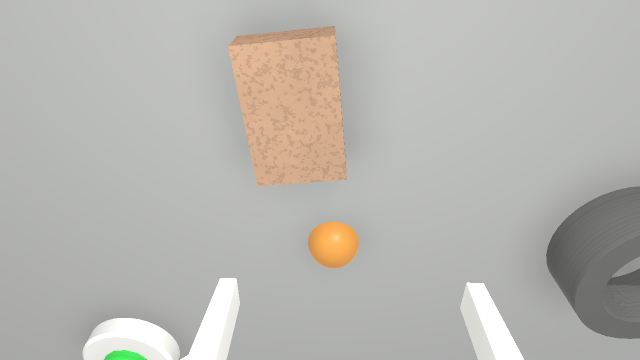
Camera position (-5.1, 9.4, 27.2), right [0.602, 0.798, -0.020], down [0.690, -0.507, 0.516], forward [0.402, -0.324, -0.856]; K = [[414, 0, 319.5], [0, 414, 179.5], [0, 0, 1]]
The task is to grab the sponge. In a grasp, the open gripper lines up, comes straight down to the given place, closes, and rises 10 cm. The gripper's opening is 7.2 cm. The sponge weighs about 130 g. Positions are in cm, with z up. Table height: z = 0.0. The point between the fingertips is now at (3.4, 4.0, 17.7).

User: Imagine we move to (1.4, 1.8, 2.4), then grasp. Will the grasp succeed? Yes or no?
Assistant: Yes
